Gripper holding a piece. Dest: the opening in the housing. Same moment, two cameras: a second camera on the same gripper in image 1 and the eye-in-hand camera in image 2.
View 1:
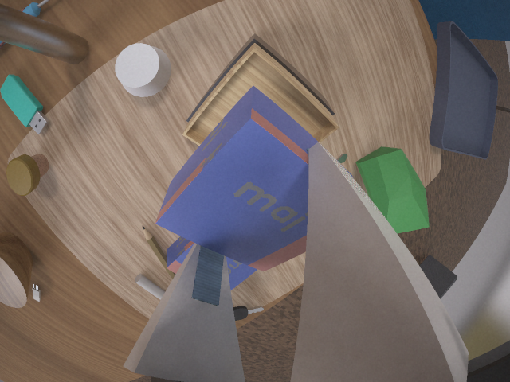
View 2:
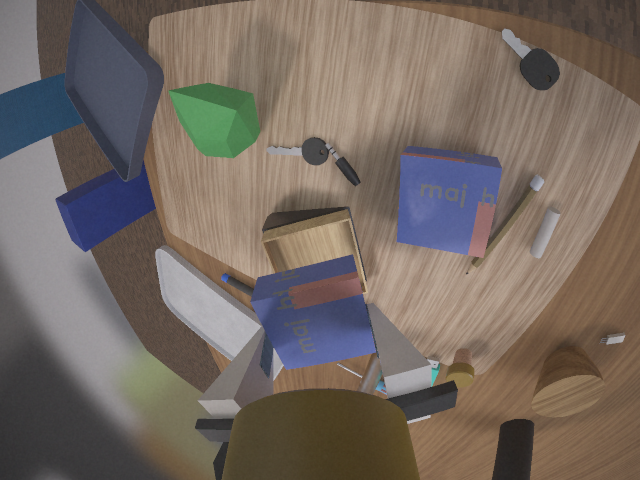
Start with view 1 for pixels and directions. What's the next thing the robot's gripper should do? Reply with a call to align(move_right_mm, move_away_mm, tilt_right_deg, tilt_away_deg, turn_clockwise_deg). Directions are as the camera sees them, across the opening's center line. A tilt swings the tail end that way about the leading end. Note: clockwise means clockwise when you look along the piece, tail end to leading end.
align(-0.1, 0.3, 0, 0, 0)
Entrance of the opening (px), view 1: (259, 129)
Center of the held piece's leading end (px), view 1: (260, 177)
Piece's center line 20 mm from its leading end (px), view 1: (260, 214)
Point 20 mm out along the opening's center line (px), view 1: (259, 149)
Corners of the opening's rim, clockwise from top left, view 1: (254, 51), (335, 127), (263, 185), (185, 134)
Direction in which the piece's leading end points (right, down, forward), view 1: [0.03, -0.70, 0.71]
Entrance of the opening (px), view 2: (317, 269)
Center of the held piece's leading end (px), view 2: (317, 304)
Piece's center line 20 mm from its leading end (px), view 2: (317, 326)
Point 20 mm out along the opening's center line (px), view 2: (317, 284)
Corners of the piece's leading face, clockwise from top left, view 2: (257, 277), (352, 254), (370, 326), (288, 343)
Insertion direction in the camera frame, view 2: [0.00, -0.42, 0.91]
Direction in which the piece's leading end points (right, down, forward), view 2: [0.00, -0.42, 0.91]
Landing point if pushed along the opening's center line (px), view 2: (316, 269)
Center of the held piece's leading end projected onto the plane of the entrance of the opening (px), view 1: (260, 128)
